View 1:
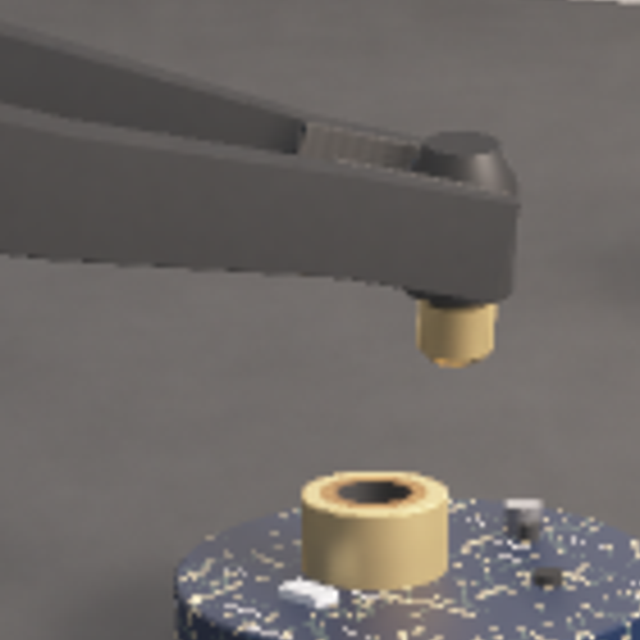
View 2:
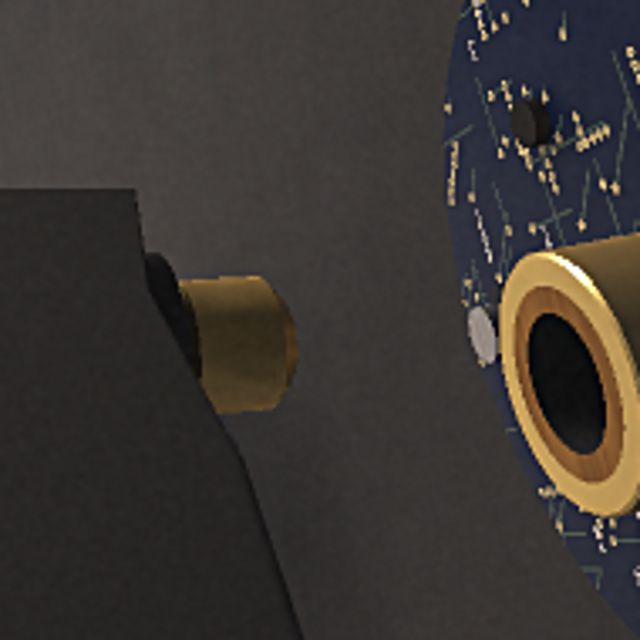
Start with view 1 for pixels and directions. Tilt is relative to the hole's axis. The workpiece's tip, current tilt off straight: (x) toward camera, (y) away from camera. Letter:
y
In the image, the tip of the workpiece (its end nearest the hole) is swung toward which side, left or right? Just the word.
left
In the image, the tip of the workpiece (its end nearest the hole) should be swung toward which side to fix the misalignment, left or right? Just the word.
right
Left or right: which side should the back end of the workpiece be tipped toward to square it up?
Left
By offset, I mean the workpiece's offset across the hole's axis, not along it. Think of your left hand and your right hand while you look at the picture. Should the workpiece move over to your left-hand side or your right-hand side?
It should move over to the left-hand side.
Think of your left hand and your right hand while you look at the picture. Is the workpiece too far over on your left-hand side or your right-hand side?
It's too far over on the right-hand side.
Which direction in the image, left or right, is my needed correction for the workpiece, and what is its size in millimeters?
Left, 15 mm
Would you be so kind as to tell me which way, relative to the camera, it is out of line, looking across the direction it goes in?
Away from the camera
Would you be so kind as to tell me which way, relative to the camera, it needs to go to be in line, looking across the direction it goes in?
Toward the camera
